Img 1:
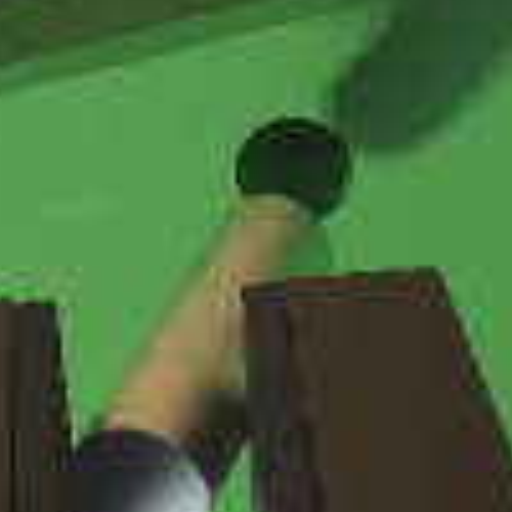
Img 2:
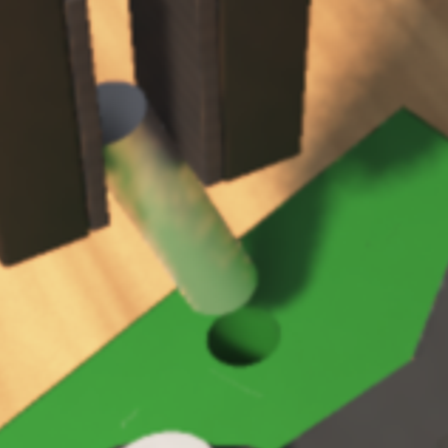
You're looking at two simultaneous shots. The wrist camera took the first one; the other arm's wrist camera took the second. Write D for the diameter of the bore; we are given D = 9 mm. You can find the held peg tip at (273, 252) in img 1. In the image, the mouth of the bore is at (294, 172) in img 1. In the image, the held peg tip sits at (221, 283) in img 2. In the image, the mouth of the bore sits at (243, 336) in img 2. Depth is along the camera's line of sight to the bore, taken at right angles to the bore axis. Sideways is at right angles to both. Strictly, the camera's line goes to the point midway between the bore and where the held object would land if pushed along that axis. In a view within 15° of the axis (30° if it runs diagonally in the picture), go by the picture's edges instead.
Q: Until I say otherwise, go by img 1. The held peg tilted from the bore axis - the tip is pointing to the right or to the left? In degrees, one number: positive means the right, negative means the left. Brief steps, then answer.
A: Tip at (273, 252)
30 mm back along its center line: (152, 464)
If it were straight, that would be at (243, 491)
The difference has a component of 94.0 px to the left
At about 17.1 px/mm, that's 94.0 / 17.1 = 5.5 mm
Its rear end leans asin(5.5 / 30) = 11° that way, so its tip points to the right
=> 11
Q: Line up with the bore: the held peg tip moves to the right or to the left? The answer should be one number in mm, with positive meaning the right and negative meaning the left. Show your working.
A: Tip at (273, 252), bore at (294, 172)
Gap along the axis ≈ 12.1 mm
Pushed straight in, it lands at (282, 177)
Its miss has a component of 11.1 px to the left
Scale that way ≈ 13.27 px/mm
Offset = 11.1 / 13.27 = 0.8 mm
=> 0.8
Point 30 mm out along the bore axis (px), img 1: (270, 377)
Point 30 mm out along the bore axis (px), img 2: (197, 181)
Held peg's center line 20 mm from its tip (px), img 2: (155, 186)
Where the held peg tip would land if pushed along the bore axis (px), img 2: (239, 342)
